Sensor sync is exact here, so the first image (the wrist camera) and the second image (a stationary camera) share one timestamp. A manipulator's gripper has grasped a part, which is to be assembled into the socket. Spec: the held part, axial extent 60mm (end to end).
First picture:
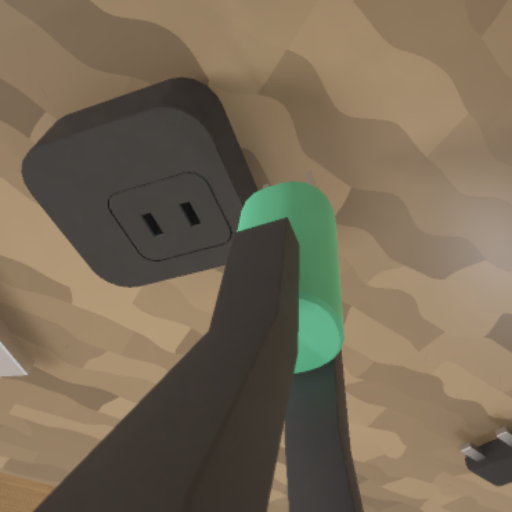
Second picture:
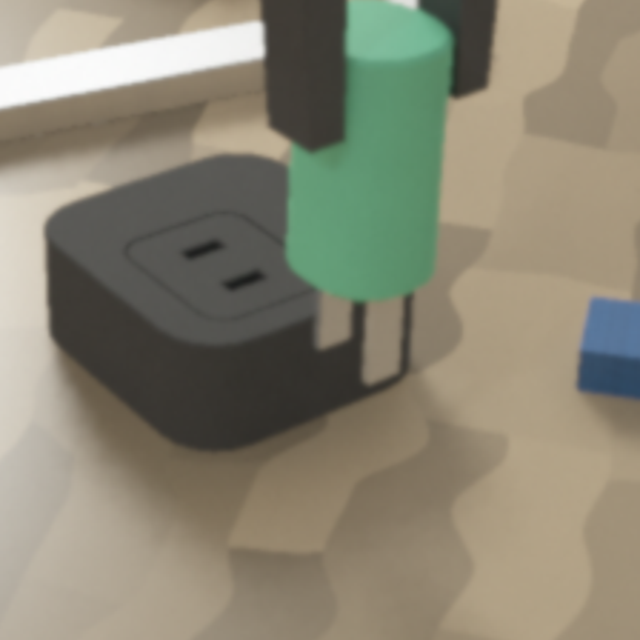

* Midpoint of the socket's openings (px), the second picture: (223, 264)
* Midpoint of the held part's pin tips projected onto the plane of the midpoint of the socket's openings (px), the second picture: (355, 361)
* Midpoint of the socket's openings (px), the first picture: (171, 220)
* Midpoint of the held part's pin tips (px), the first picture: (290, 186)
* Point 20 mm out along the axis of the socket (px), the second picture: (224, 164)
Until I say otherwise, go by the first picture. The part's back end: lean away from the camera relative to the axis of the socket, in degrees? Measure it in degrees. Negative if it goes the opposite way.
-1
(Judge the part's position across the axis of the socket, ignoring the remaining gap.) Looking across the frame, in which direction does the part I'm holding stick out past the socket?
To the right.
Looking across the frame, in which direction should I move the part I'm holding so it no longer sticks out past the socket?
To the left.
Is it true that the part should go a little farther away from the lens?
Yes
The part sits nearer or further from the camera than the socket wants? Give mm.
Nearer, 21.1 mm.
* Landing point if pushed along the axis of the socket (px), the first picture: (290, 186)
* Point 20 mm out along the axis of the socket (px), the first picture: (156, 261)
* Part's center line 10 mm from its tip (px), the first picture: (289, 205)
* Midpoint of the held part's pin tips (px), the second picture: (355, 360)
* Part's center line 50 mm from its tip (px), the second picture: (371, 86)
